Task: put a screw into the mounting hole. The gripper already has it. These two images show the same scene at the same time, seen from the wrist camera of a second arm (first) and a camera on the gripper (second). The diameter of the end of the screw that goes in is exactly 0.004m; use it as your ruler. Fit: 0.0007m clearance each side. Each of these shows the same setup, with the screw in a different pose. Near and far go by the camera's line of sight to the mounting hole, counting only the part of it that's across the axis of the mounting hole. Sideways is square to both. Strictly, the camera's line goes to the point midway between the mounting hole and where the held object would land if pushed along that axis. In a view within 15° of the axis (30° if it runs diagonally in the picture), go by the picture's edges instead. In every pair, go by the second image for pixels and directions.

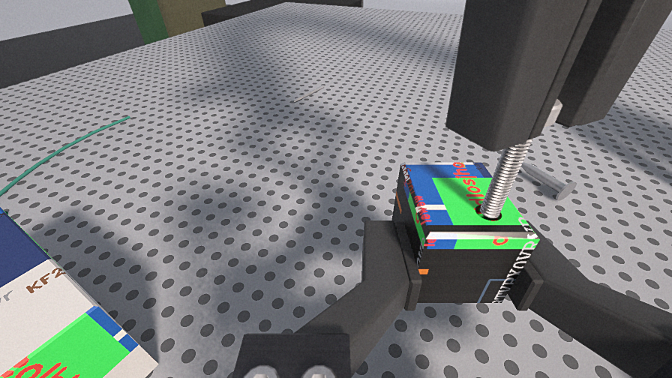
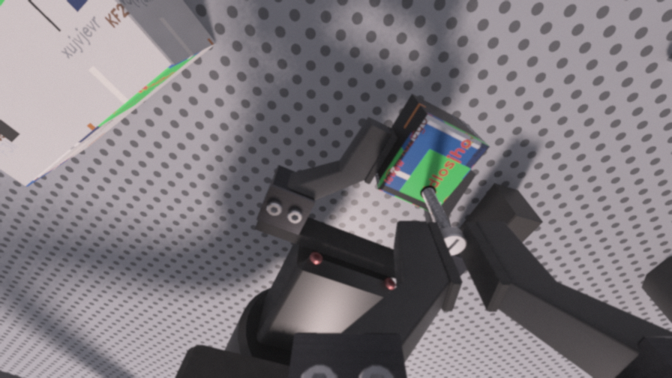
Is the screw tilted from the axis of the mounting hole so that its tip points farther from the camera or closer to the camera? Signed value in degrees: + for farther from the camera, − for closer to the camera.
0
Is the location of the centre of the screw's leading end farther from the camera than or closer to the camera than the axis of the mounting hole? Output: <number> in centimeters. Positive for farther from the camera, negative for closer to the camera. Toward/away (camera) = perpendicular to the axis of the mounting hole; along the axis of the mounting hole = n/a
0.02
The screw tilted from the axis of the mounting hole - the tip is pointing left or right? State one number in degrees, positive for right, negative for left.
0
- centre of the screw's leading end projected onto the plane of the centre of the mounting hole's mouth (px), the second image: [428, 192]

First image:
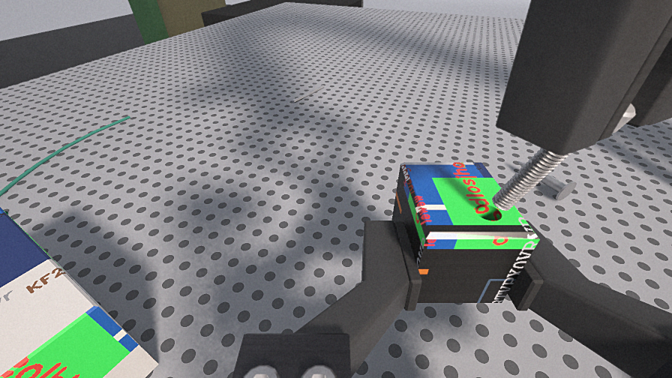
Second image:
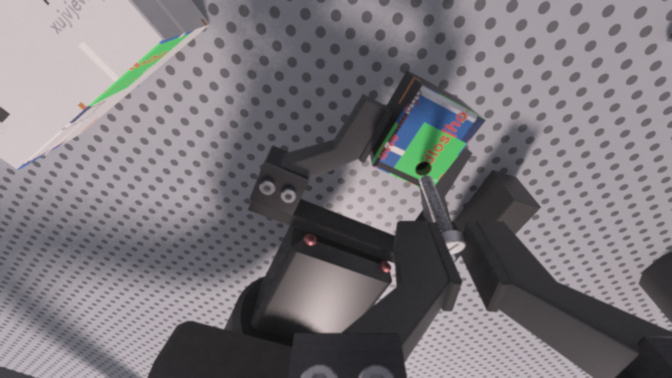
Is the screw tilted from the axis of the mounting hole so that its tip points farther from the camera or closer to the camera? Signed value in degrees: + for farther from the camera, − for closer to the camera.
-17
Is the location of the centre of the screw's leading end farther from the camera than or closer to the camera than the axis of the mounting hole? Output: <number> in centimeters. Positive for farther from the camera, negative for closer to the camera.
0.14
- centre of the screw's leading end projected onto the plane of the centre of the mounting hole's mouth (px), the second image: [422, 173]

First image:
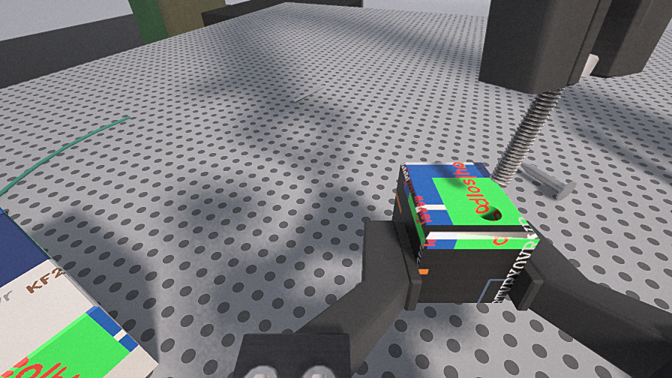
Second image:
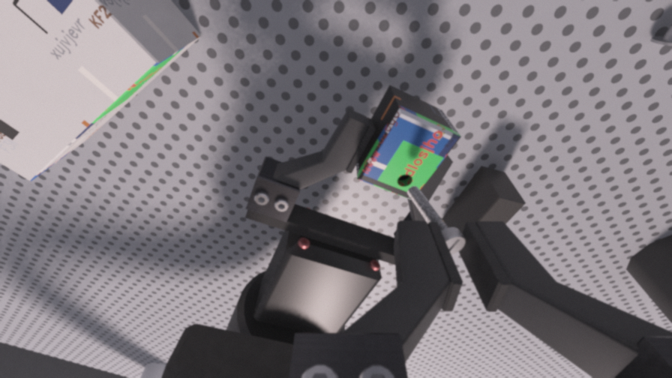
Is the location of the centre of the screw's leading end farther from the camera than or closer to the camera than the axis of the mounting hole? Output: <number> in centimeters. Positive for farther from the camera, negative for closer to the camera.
-0.07
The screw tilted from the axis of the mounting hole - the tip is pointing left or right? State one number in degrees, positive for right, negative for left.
-12
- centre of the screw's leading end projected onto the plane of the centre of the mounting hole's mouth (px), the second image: [408, 177]

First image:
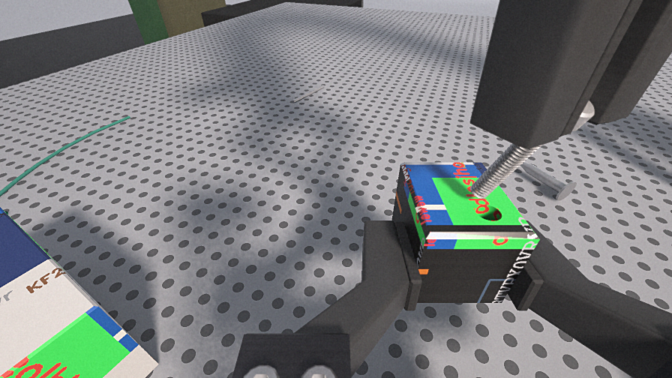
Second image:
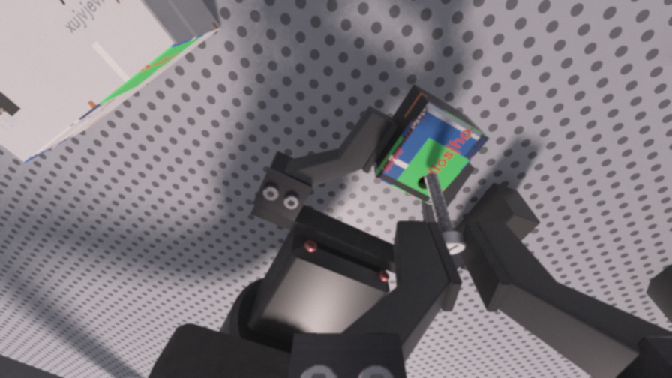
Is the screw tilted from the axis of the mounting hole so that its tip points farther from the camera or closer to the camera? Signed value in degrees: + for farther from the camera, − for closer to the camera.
-19
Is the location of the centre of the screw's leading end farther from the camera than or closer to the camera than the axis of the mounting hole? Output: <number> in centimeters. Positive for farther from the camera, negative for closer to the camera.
-0.34
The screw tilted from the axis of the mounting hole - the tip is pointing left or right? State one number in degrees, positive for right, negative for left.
7
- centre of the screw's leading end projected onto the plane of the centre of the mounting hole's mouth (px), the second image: [429, 171]
